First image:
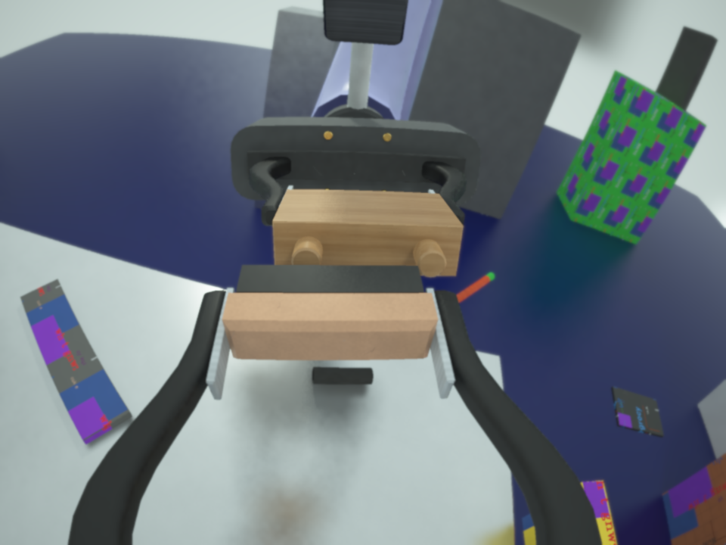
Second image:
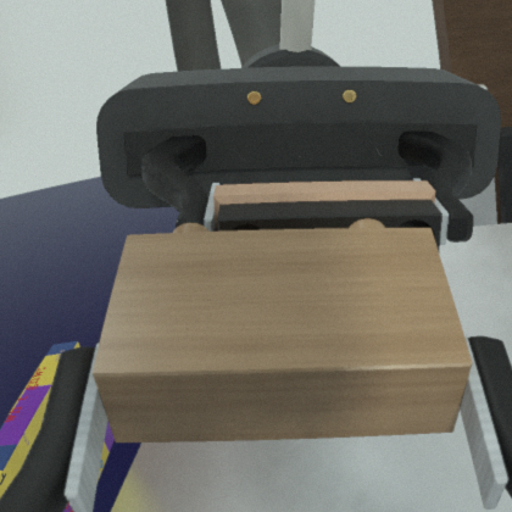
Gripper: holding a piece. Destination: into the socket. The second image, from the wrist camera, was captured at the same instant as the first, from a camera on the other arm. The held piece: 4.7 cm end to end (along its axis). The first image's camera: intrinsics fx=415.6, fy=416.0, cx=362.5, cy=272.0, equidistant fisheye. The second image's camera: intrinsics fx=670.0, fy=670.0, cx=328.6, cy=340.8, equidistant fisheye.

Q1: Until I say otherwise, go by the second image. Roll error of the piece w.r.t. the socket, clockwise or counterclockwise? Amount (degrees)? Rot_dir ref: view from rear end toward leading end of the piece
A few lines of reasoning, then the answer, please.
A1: Across its leading end, its midline runs from x=172, y=239 to x=385, y=234
Matched to the socket, that would run from x=172, y=239 to x=385, y=234
So it's rolled about 0°
Final answer: 0°
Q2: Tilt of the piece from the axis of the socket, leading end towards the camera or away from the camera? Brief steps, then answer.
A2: Leading end at x=279, y=235
30 mm back along its center line: x=281, y=333
If it were straight, that would be at x=284, y=295
The difference has a component of 39.3 px away from the camera
At about 5.08 px/mm, that's 39.3 / 5.08 = 7.7 mm
Its rear end leans asin(7.7 / 30) = 15° that way, so its leading end points towards the camera
Final answer: towards
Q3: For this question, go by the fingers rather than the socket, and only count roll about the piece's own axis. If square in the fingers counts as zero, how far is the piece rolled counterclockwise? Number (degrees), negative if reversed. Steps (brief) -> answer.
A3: Across its leading end, its midline runs from x=172, y=239 to x=385, y=234
Square in the fingers, that would run from x=172, y=239 to x=385, y=234
So it's rolled about 0°
Final answer: 0
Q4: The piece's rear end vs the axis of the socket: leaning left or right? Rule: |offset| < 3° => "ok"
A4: left
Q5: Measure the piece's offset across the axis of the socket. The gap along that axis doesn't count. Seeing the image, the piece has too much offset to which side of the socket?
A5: The left
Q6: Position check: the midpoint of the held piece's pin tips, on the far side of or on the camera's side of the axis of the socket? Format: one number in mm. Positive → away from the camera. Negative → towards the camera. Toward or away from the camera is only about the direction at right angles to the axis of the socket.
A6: -5.3
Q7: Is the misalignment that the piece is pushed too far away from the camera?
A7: No
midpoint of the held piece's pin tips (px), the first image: x=370, y=263
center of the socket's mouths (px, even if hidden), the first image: x=330, y=280
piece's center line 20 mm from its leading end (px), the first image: x=366, y=237
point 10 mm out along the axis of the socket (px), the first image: x=330, y=258
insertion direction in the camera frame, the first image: [0.06, 0.67, -0.74]
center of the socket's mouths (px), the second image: x=331, y=242
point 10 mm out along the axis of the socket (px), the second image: x=336, y=259
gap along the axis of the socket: 3.7 mm
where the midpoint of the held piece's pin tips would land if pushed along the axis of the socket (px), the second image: x=278, y=229
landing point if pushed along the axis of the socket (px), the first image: x=370, y=272
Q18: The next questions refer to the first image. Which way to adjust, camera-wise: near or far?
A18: Far.
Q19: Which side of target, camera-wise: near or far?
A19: Near.
